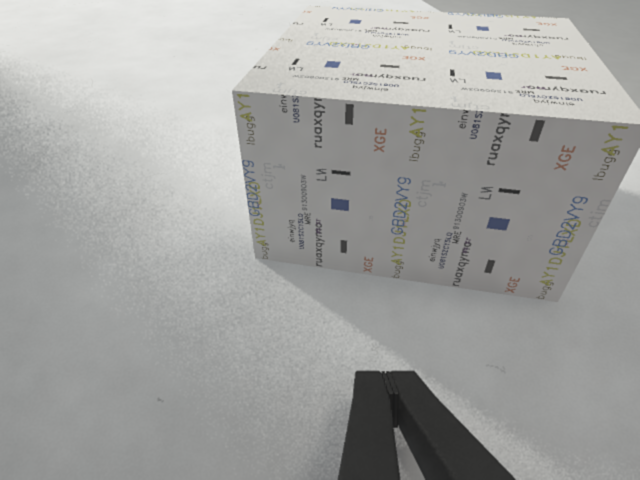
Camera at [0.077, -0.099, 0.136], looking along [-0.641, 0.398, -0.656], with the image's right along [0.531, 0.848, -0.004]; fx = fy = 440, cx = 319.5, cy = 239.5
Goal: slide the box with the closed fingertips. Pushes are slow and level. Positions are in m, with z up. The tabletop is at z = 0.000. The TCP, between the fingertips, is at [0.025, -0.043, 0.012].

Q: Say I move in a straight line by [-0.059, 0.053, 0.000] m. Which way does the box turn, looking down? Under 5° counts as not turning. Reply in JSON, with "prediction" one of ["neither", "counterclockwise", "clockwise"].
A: {"prediction": "neither"}

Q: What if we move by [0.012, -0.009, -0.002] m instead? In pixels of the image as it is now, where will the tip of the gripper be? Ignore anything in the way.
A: [386, 436]
